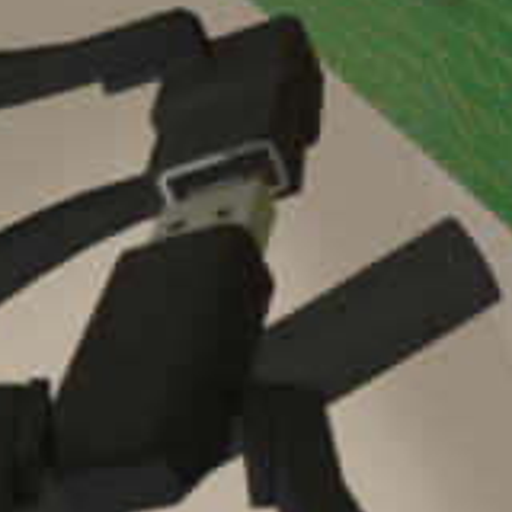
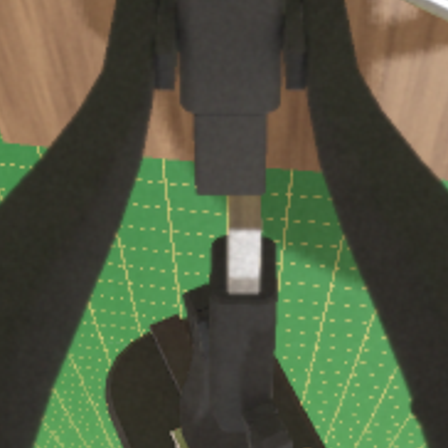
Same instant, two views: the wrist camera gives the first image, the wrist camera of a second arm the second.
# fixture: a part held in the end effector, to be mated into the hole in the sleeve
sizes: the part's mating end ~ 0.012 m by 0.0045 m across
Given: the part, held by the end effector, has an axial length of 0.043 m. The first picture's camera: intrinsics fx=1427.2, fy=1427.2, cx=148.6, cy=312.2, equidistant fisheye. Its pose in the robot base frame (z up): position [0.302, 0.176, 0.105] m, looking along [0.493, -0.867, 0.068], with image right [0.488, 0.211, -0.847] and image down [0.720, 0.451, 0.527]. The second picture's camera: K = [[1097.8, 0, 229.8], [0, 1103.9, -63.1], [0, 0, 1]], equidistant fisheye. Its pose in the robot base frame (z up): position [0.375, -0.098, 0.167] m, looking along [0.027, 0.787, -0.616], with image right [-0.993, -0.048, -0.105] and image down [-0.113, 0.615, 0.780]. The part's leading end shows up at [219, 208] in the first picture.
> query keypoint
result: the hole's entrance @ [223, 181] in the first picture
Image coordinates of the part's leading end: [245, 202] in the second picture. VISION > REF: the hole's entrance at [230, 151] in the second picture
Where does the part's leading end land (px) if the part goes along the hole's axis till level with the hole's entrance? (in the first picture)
[229, 161]
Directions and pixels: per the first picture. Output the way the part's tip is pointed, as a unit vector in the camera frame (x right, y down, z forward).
[0.24, -0.58, 0.78]
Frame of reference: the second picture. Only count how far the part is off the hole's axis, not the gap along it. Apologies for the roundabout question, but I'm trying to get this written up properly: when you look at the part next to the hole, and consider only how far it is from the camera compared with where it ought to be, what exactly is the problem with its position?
It's too far from the camera
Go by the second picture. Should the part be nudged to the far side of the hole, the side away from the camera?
No
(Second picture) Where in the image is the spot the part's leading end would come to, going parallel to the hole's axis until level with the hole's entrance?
[245, 143]
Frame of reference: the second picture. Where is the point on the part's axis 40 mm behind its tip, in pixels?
[240, 393]
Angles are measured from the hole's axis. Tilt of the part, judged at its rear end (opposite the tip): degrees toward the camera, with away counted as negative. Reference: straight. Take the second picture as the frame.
6°
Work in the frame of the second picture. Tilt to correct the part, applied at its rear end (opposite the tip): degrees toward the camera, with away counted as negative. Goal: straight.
-6°
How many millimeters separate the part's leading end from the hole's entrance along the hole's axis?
11 mm
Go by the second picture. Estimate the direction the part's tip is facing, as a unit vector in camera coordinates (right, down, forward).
[0.01, -0.91, -0.42]
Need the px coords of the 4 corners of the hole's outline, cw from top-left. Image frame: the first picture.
[164, 179], [266, 145], [282, 183], [181, 215]
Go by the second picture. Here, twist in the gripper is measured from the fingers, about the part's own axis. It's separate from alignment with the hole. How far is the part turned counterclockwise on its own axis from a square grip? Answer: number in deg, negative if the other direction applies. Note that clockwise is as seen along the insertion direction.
26
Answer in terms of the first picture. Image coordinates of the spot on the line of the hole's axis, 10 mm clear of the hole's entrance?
[214, 224]
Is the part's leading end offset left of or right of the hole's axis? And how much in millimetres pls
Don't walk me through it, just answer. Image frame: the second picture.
Right, 2 mm
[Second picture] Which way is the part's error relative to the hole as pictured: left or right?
Right
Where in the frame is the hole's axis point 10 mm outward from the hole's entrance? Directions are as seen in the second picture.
[230, 205]
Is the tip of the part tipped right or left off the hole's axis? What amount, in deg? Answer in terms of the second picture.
Right, 1°
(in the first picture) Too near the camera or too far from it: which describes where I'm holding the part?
Too near the camera.
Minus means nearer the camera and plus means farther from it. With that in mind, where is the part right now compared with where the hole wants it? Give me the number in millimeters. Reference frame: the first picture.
-3 mm
